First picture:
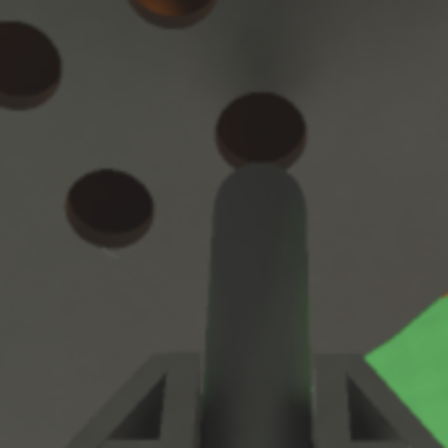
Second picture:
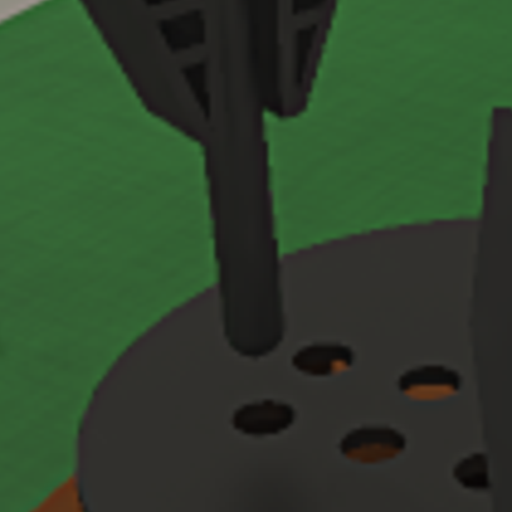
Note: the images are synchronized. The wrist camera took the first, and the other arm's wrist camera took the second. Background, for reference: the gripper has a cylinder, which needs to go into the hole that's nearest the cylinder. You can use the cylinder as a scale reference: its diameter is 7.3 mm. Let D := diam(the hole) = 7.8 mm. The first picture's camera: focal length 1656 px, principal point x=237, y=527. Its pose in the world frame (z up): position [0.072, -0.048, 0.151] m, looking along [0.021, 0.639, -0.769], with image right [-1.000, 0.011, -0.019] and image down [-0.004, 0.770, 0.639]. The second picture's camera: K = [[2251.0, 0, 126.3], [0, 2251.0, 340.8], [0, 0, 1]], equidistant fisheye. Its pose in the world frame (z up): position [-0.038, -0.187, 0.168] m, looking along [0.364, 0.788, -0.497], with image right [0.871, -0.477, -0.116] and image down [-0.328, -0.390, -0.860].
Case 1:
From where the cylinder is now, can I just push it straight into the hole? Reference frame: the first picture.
Yes. It's lined up and straight, so slide it straight in.
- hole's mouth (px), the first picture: x=261, y=135
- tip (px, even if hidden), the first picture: x=260, y=188
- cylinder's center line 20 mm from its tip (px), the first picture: x=258, y=326
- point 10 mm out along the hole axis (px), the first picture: x=260, y=192
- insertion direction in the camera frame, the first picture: [0.02, -0.64, 0.77]
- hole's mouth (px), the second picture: x=263, y=418
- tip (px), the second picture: x=257, y=352
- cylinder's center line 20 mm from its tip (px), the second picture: x=240, y=202
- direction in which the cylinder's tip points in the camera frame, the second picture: [0.12, 0.86, 0.49]
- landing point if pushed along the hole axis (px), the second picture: x=263, y=417
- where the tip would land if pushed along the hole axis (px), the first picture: x=261, y=135
